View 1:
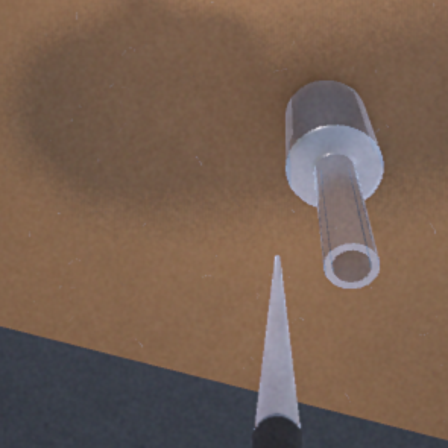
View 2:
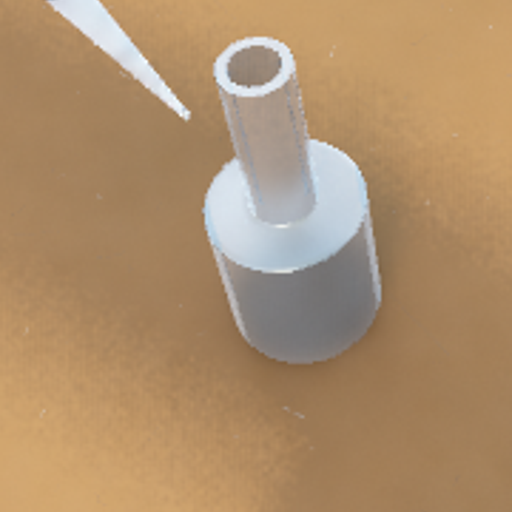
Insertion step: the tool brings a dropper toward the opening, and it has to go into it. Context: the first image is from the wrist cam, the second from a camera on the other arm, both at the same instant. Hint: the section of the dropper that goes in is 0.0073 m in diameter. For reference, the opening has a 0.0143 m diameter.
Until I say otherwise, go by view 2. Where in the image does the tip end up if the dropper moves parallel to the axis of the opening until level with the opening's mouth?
[214, 207]
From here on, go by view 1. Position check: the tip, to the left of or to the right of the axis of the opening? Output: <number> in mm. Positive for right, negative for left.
-23
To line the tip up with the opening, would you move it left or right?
right
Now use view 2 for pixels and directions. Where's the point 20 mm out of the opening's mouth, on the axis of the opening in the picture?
[241, 11]
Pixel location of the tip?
[187, 117]
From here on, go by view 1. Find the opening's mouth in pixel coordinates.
[351, 266]
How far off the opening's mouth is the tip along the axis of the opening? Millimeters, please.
33 mm
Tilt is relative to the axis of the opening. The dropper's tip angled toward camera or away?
away
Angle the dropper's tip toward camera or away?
toward
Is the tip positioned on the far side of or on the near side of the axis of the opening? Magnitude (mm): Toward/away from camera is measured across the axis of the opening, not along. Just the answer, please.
37 mm to the near side
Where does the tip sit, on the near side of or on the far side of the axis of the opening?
near side
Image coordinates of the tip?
[277, 257]
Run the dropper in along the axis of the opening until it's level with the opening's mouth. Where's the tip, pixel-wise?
[278, 182]
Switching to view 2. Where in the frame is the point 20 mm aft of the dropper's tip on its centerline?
[144, 73]
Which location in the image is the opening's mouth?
[253, 66]
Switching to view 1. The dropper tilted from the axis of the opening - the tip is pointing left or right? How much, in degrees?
2.5° left
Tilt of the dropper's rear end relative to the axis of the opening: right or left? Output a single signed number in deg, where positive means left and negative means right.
-2.5
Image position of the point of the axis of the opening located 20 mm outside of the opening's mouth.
[360, 316]
